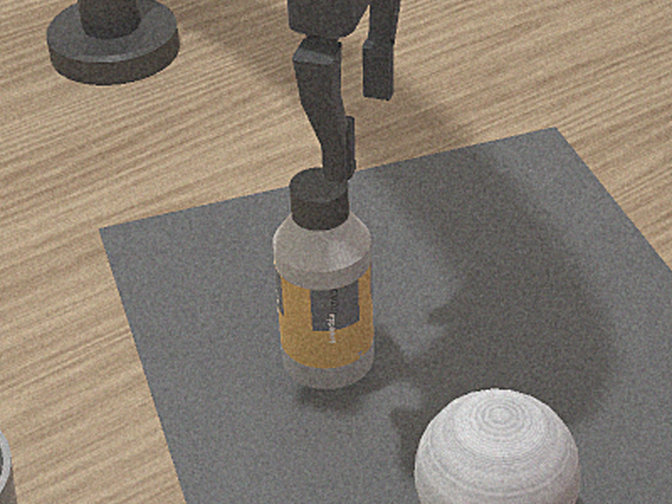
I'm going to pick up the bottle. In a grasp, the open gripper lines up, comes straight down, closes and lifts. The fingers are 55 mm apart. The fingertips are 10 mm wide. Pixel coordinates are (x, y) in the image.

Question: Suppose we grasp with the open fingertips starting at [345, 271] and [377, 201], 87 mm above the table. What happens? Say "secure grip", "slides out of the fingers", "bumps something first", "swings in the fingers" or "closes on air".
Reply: slides out of the fingers
